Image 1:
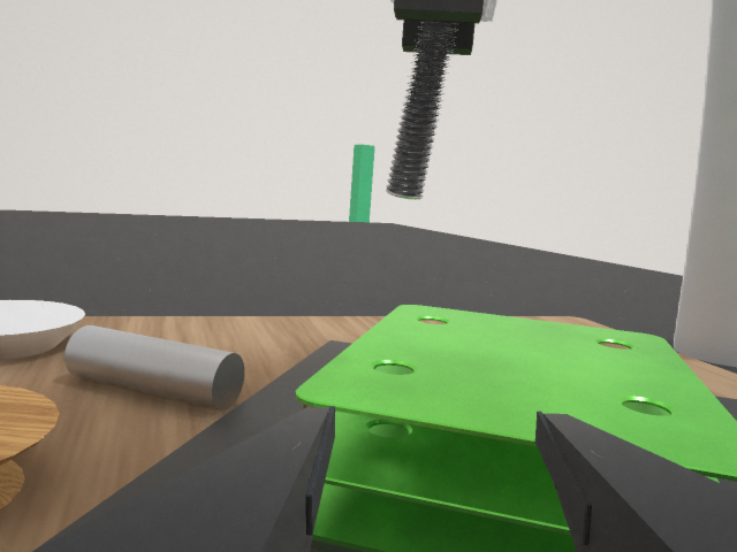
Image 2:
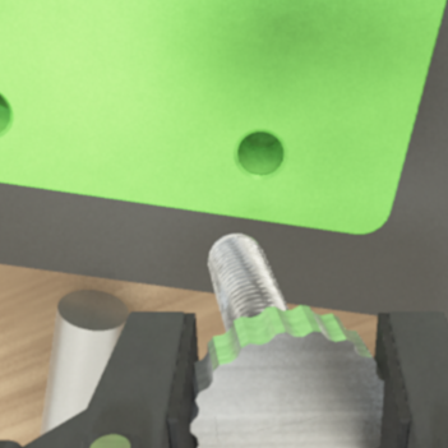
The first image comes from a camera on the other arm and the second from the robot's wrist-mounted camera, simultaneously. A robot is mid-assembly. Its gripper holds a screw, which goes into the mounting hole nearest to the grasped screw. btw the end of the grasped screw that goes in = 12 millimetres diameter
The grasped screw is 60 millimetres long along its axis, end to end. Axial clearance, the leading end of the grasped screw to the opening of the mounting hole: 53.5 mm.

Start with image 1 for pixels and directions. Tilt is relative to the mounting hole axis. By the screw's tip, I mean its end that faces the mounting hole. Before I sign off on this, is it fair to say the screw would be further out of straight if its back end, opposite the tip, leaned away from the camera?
No
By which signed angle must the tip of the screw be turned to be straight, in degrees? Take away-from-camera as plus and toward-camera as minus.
-11°
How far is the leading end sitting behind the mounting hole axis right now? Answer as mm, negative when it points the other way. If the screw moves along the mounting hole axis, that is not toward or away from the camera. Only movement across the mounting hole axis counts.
4.4
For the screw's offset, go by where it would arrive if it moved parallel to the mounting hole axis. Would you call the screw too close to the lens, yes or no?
No
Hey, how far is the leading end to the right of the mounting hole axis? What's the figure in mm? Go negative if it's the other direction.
-1.4
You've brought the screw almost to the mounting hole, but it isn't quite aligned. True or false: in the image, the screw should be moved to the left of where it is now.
False
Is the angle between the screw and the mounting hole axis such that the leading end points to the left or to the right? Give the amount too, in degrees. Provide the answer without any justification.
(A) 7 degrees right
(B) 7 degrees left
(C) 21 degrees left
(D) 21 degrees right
B
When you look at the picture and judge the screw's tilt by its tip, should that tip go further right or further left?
The tip should go further right.
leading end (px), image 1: (403, 194)
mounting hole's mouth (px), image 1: (394, 366)
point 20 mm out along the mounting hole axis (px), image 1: (399, 304)
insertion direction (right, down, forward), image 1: [-0.07, 0.99, 0.15]
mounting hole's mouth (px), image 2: (260, 154)
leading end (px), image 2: (235, 258)
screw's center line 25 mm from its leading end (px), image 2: (253, 310)
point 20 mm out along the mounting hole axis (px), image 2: (259, 185)
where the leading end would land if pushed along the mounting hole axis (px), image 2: (244, 160)
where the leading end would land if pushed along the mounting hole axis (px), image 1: (390, 362)
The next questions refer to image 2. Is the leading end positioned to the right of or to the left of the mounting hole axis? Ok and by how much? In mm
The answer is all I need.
4.2 mm left
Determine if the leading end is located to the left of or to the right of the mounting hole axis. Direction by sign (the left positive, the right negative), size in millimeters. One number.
4.2
